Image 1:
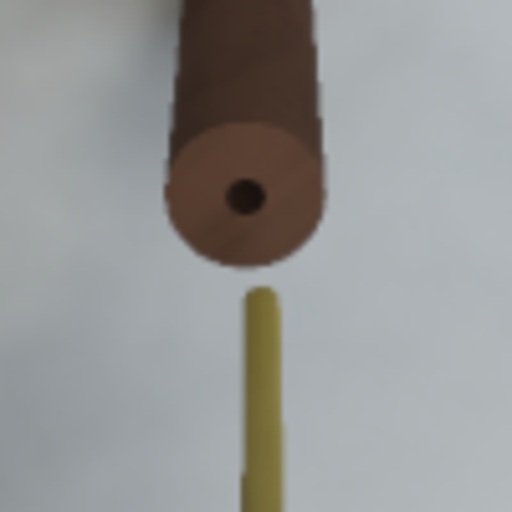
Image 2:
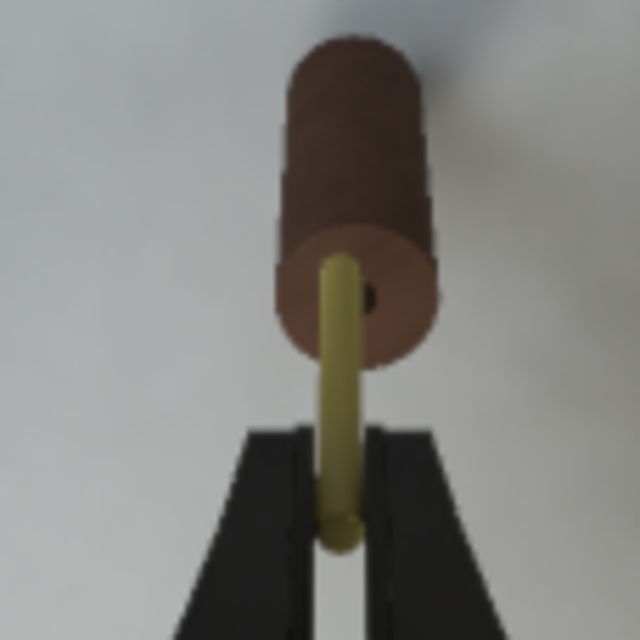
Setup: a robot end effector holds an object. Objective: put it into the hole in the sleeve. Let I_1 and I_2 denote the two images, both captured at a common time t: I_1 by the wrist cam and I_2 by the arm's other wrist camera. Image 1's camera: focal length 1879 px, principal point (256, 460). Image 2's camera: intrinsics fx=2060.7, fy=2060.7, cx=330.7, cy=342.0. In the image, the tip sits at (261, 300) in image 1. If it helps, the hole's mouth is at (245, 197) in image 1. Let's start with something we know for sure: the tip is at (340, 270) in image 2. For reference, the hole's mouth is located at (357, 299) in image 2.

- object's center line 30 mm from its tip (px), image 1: (262, 469)
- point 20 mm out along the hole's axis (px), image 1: (244, 285)
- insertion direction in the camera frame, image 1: [0.00, -0.56, 0.83]
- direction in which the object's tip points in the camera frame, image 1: [0.00, -0.61, 0.80]
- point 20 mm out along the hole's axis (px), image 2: (358, 393)
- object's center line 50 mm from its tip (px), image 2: (339, 523)
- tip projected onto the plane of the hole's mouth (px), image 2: (340, 232)
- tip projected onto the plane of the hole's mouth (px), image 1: (261, 261)

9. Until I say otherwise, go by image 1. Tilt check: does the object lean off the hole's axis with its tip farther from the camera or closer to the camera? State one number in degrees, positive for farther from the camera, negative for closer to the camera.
-3

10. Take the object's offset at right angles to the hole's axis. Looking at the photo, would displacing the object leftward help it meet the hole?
Yes

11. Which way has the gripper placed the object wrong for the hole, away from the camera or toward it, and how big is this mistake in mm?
Away from the camera, 8 mm.

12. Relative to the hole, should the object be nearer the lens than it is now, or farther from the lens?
Nearer

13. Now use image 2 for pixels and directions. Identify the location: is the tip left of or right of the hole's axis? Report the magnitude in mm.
left, 2 mm

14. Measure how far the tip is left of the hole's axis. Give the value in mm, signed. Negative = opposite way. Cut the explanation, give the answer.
2
